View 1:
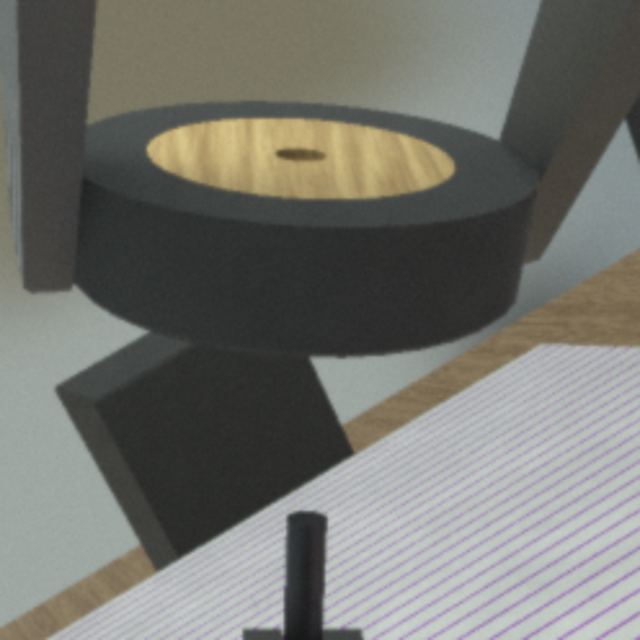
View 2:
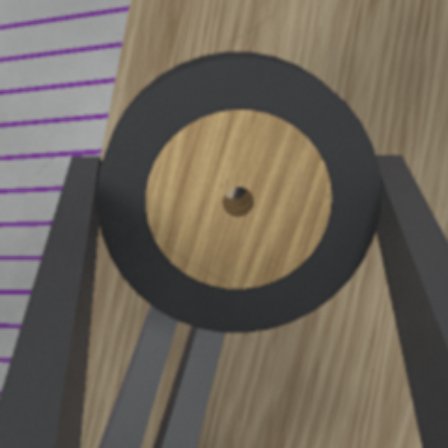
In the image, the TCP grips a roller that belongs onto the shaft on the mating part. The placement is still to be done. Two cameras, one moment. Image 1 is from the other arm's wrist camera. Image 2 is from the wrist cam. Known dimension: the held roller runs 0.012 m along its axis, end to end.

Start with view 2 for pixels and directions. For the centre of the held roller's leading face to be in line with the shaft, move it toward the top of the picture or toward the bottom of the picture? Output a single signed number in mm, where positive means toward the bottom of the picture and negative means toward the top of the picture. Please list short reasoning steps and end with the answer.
Leading end at (233, 184), shaft at (240, 168)
Gap along the axis ≈ 28.2 mm
Pushed straight on, it lands at (225, 173)
Its miss has a component of 4.7 px toward the bottom of the picture
Scale that way ≈ 4.71 px/mm
Offset = 4.7 / 4.71 = 1.0 mm
So: -1.0
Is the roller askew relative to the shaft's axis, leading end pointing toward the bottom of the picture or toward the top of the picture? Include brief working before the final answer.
Leading end at (233, 184)
10 mm back along its center line: (237, 198)
If it were straight, that would be at (237, 189)
The difference has a component of 9.3 px toward the bottom of the picture
At about 5.85 px/mm, that's 9.3 / 5.85 = 1.6 mm
Its rear end leans asin(1.6 / 10) = 9° that way, so its leading end points toward the top of the picture
So: Up
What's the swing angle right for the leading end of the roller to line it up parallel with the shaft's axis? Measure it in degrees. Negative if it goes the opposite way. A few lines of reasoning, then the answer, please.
Leading end at (233, 184)
10 mm back along its center line: (237, 198)
If it were straight, that would be at (237, 189)
The difference has a component of 0.1 px right
At about 5.89 px/mm, that's 0.1 / 5.89 = 0.0 mm
Its rear end leans asin(0.0 / 10) = 0° that way
So: 0
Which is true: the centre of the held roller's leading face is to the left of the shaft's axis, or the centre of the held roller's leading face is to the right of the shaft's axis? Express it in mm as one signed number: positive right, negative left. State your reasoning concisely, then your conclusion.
Leading end at (233, 184), shaft at (240, 168)
Gap along the axis ≈ 28.2 mm
Pushed straight on, it lands at (225, 173)
Its miss has a component of 14.4 px left
Scale that way ≈ 4.72 px/mm
Offset = 14.4 / 4.72 = 3.1 mm
So: -3.1
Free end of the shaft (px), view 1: (306, 517)
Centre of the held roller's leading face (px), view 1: (291, 274)
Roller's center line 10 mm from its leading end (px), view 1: (298, 176)
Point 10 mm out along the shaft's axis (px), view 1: (309, 435)
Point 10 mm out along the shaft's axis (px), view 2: (243, 171)
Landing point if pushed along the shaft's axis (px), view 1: (285, 523)
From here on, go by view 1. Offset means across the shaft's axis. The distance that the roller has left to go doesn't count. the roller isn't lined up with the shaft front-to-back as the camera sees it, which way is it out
forward, toward the camera
